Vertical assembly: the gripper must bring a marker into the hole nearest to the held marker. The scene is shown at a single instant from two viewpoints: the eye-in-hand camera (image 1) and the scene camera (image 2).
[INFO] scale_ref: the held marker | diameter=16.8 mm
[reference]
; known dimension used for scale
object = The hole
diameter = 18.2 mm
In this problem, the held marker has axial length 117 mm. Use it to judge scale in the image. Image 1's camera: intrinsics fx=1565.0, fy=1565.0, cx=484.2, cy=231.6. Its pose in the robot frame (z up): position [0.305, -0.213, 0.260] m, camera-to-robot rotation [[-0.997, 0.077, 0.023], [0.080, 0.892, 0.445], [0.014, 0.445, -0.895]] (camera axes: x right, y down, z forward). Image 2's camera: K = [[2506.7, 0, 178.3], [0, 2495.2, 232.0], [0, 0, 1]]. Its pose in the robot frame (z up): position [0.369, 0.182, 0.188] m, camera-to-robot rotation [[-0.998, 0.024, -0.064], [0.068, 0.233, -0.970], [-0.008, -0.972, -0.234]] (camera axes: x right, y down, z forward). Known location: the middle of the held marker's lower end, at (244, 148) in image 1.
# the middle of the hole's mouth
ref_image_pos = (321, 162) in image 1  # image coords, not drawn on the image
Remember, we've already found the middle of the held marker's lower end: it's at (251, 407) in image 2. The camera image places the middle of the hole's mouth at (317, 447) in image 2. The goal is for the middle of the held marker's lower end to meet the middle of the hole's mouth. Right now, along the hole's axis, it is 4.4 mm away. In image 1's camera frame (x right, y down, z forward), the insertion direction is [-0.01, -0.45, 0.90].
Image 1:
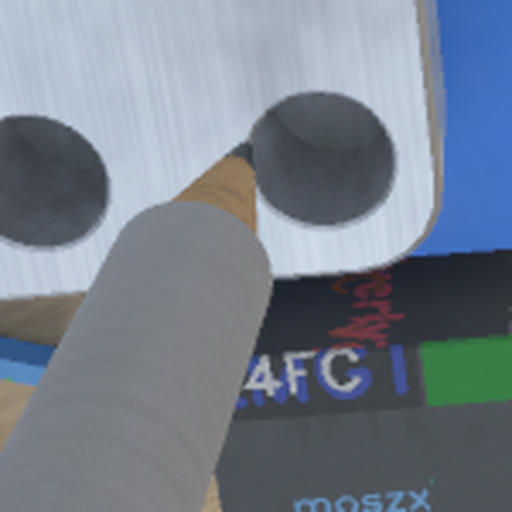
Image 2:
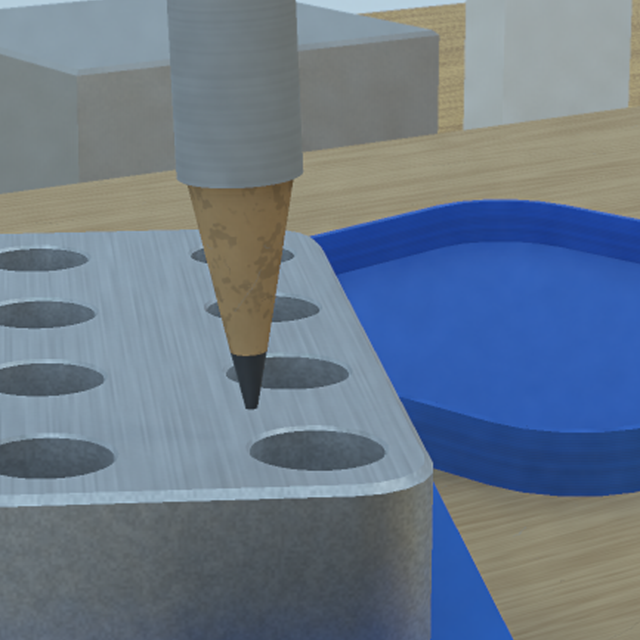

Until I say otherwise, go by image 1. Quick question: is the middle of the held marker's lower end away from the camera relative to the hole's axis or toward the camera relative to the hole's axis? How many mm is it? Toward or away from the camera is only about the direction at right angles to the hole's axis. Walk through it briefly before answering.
Image 1: leading end at (244, 148), hole at (321, 162)
Image 2: leading end at (251, 407), hole at (317, 447)
Let g be the gap along the axis, d the offset away from image 1's camera, and s the offset to the right in image 1
s ≈ -9.5 mm
In image 1 it looks 0.1 mm out along the axis: 0.41 g + 0.91 d + 0.05 s = 0.1
In image 2 it looks 5.3 mm out along the axis: 0.95 g - 0.31 d - 0.07 s = 5.3
Solving: g = 4.4 mm, d = -1.4 mm
So: 1.4 mm toward

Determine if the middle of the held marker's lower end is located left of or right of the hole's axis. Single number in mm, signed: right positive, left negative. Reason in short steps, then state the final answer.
Leading end at (244, 148), hole at (321, 162)
Gap along the axis ≈ 4.4 mm
Pushed straight in, it lands at (249, 133)
Its miss has a component of 76.7 px left
Scale that way ≈ 8.12 px/mm
Offset = 76.7 / 8.12 = 9.4 mm
So: -9.4

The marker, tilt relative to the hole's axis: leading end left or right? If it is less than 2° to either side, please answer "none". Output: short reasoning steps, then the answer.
Leading end at (244, 148)
50 mm back along its center line: (153, 363)
If it were straight, that would be at (178, 362)
The difference has a component of 24.0 px left
At about 10.96 px/mm, that's 24.0 / 10.96 = 2.2 mm
Its back end leans asin(2.2 / 50) = 3° that way, so its leading end points right
So: right
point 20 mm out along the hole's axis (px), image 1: (307, 233)
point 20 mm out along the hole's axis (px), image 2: (317, 303)
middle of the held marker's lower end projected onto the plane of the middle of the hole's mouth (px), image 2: (251, 438)
